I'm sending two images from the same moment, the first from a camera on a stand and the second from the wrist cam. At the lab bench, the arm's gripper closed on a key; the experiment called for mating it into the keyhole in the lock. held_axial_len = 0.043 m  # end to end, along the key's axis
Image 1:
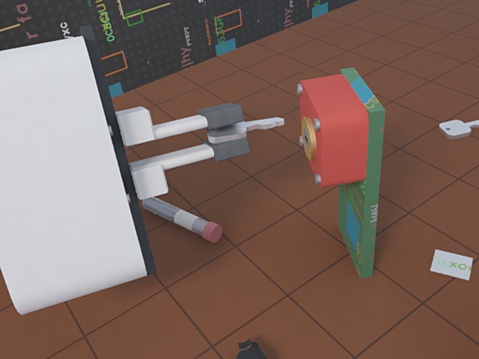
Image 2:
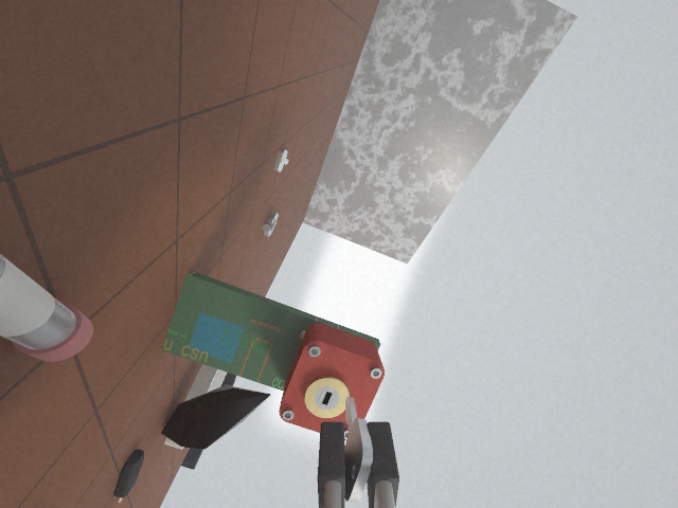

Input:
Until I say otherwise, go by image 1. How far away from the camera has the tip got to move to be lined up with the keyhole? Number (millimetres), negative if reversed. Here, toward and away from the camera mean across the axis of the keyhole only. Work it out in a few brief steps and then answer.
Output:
Image 1: tip at (283,121), keyhole at (306,138)
Image 2: tip at (348,399), keyhole at (327,398)
Let g be the gap along the axis, d the offset away from image 1's camera, and s the offset downward in image 1
s ≈ -11.4 mm
In image 1 it looks 10.8 mm out along the axis: 0.98 g + 0.18 d = 10.8
In image 2 it looks 0.7 mm out along the axis: 0.59 g - 0.79 d + 0.16 s = 0.7
Solving: g = 10.2 mm, d = 4.4 mm
=> -4.4
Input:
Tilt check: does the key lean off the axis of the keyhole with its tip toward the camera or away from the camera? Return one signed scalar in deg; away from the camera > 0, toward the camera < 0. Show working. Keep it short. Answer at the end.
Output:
If it were straight, the key would be seen about 82° from end-on
It's seen about 81° from end-on
Its back end leans 82 - 81 = 1° toward the camera, so its tip points away from the camera
=> 1
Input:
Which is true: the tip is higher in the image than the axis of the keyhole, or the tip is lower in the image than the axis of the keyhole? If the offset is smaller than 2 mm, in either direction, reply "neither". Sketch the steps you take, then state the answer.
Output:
Tip at (283,121), keyhole at (306,138)
Gap along the axis ≈ 10.2 mm
Pushed straight in, it lands at (301,118)
Its miss has a component of 20.9 px up in the image
Scale that way ≈ 1.82 px/mm
Offset = 20.9 / 1.82 = 11.5 mm
=> Higher
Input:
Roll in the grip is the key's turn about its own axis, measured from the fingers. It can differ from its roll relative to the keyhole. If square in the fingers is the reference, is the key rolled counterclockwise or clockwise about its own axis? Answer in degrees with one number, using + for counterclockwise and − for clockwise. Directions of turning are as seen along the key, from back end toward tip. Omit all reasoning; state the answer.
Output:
-17
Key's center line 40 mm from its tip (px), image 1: (212,132)
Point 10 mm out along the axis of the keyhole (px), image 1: (288,141)
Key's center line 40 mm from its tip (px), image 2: (359,477)
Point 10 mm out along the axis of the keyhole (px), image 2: (327,411)
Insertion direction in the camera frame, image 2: [-0.04, -0.16, 0.99]
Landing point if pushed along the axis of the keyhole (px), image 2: (347,386)
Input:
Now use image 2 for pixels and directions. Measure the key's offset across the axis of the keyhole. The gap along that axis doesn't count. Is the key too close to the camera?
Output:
Yes.
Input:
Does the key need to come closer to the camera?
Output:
No.
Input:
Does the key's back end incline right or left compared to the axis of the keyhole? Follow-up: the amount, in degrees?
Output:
Right, 1 degree
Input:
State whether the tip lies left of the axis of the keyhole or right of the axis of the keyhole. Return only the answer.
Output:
Right
